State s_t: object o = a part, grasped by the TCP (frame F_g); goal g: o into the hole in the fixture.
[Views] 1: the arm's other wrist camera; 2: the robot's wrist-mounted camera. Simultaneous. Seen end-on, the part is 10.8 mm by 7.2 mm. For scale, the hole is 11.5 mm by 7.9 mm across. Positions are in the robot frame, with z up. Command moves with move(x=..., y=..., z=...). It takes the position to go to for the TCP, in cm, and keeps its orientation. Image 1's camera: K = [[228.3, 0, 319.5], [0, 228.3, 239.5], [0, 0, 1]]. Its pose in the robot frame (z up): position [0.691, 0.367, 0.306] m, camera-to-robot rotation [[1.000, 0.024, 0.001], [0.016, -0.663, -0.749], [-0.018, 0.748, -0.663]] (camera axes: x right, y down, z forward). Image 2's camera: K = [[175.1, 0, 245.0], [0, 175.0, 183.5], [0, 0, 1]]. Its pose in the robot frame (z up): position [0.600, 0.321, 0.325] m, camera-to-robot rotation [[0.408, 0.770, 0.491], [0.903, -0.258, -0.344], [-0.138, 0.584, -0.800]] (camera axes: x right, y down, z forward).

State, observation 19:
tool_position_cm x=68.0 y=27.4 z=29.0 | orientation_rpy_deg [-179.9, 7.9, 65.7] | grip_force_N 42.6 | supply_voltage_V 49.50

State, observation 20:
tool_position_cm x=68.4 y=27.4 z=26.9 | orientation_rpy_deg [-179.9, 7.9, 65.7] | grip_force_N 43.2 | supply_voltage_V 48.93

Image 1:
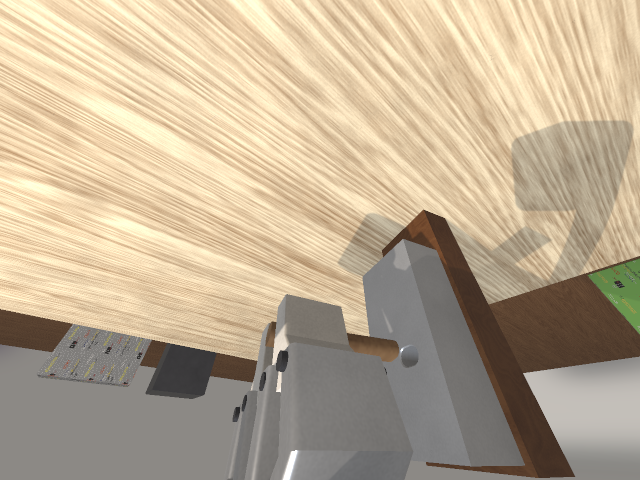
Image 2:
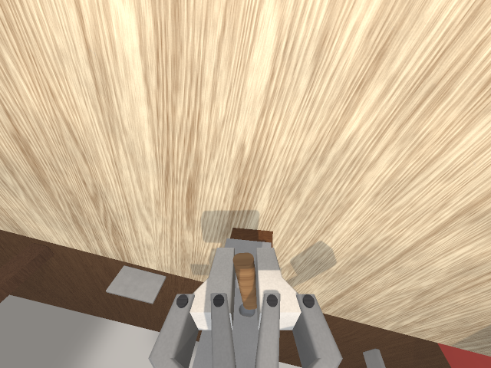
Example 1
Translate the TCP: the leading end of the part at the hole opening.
move(x=69.4, y=26.7, z=26.9)
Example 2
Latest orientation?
[-179.9, 7.9, 65.7]
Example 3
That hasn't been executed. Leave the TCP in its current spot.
move(x=68.4, y=27.4, z=26.9)
